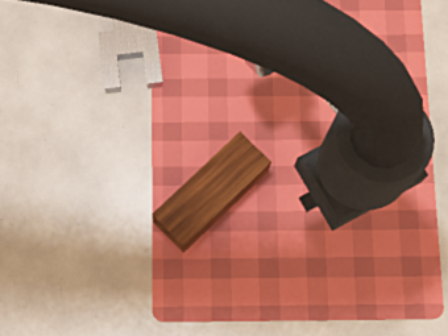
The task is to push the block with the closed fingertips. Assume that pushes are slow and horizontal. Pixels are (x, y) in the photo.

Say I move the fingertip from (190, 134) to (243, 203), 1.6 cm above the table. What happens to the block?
It slides, and turns clockwise by about 45° (seen from above).
